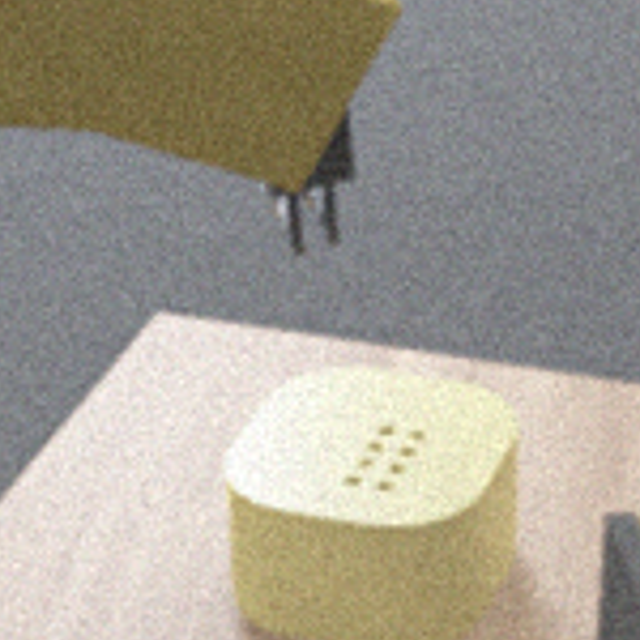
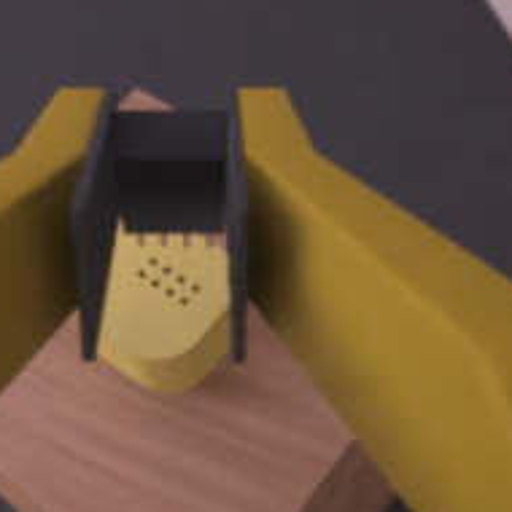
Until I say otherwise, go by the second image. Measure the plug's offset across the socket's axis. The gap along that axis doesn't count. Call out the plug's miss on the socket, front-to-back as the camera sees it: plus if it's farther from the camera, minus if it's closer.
-11.3 mm

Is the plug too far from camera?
No

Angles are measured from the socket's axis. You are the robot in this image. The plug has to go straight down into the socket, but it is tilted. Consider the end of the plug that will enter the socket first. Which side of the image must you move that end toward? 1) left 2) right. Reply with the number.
2

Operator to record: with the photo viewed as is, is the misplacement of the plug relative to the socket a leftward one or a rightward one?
Rightward

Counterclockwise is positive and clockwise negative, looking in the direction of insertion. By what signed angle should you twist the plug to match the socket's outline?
-37.8°

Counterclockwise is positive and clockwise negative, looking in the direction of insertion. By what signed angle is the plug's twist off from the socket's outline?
+37.8°

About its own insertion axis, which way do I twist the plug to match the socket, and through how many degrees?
Clockwise, through 37.8 degrees.

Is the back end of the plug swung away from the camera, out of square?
No
